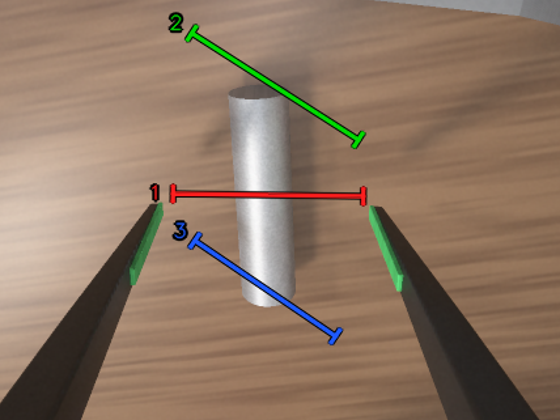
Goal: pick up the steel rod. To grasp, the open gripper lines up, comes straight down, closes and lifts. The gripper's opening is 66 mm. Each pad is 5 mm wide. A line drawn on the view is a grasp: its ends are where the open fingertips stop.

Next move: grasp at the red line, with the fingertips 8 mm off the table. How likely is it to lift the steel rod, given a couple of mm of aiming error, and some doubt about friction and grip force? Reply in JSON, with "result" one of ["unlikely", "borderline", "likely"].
{"result": "likely"}
